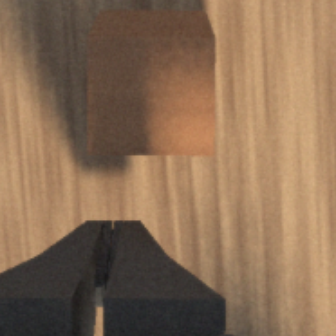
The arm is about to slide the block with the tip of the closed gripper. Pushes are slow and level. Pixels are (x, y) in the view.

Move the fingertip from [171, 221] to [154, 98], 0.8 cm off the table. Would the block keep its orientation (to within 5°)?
Yes
